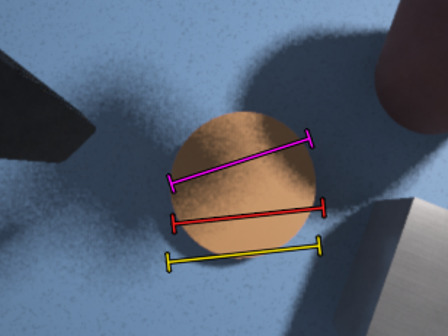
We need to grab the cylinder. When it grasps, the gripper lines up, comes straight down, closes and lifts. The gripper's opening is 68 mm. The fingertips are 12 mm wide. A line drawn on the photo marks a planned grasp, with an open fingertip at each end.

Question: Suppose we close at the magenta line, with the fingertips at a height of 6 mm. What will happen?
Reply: It's held firmly, and lifts cleanly.
